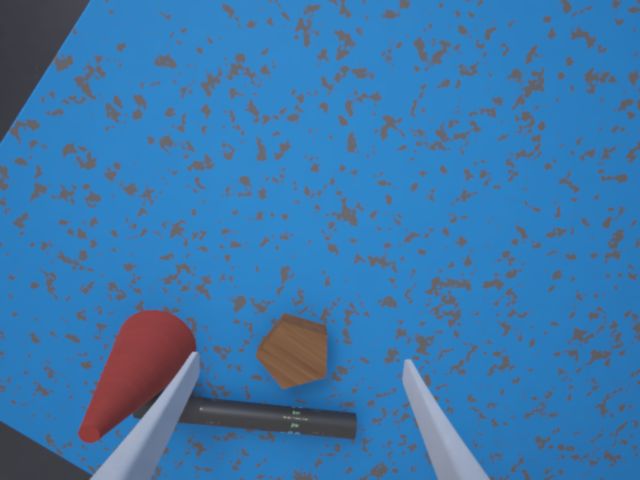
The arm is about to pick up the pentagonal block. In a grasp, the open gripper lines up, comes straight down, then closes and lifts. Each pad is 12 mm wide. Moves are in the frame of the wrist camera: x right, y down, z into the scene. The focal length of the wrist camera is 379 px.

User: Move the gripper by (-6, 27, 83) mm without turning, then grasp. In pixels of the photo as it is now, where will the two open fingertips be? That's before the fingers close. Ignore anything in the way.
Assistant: (232, 362) and (365, 367)

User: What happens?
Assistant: It's held firmly, and lifts cleanly.
